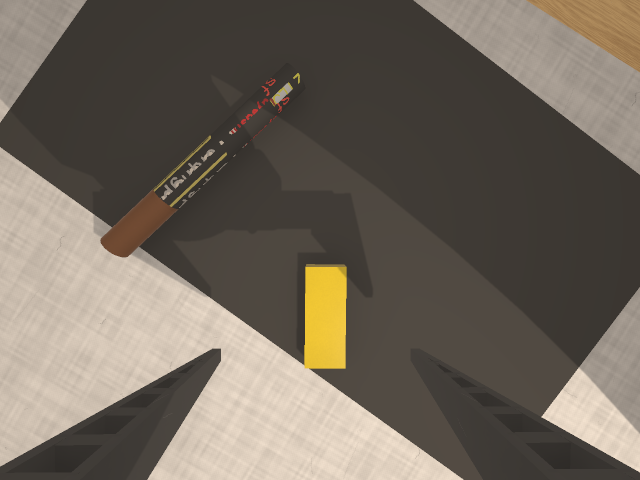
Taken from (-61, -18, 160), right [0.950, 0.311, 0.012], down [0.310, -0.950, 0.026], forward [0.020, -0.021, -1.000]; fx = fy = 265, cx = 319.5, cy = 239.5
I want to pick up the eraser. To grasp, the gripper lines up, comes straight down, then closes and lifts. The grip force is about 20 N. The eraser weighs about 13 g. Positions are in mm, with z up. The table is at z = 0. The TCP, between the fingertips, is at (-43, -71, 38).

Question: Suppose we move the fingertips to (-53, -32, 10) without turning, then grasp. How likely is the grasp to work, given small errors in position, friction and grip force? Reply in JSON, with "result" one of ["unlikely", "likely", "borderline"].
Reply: {"result": "borderline"}

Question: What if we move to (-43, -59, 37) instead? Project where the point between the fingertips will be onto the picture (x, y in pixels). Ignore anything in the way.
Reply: (324, 327)

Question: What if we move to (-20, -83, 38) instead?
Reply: (355, 392)
